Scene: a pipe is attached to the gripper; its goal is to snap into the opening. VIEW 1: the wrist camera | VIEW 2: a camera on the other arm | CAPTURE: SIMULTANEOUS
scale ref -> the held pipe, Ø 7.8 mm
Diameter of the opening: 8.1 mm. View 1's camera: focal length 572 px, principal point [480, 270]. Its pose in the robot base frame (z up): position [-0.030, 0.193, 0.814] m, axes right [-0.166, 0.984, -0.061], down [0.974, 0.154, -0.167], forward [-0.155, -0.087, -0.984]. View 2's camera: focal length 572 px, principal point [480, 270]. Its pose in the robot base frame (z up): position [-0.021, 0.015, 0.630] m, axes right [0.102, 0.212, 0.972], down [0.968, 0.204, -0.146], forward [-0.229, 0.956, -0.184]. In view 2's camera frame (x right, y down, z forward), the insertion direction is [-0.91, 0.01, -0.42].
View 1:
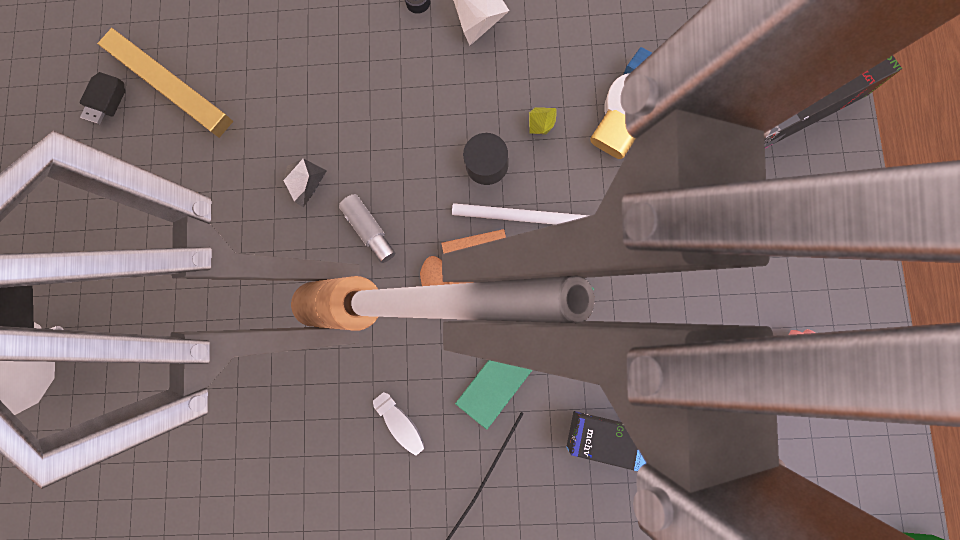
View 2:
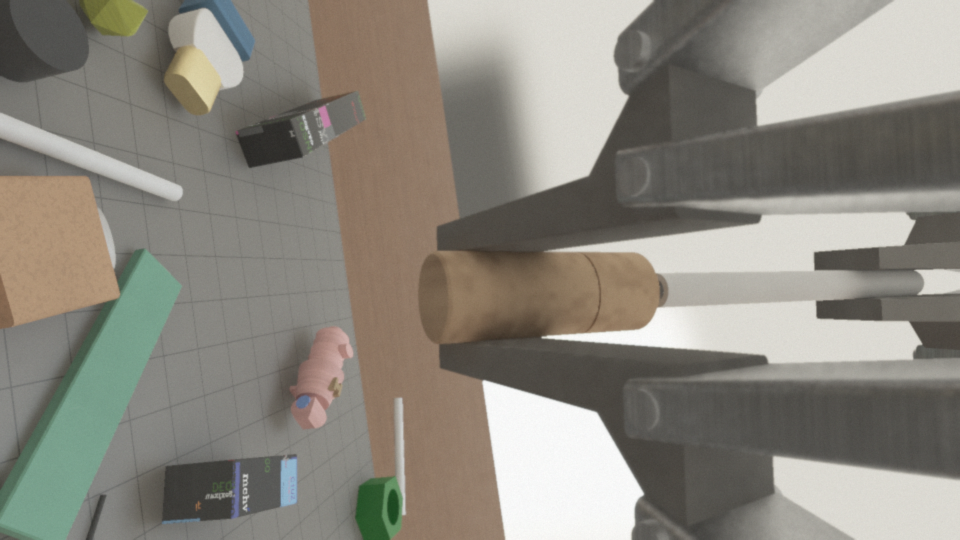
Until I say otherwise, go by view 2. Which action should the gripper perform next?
It's lined up and straight, so guide it straight in.
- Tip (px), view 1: [363, 303]
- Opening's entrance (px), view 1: [356, 303]
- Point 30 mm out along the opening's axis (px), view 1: [396, 302]
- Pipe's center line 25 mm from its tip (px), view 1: [398, 302]
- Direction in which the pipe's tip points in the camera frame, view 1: [-0.54, 0.06, 0.84]
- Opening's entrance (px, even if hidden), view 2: [633, 291]
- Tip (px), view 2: [655, 290]
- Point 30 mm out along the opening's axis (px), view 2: [733, 288]
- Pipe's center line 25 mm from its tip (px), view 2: [737, 288]
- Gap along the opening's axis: 6 mm
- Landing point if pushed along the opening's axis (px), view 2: [633, 291]
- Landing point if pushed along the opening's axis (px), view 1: [356, 303]
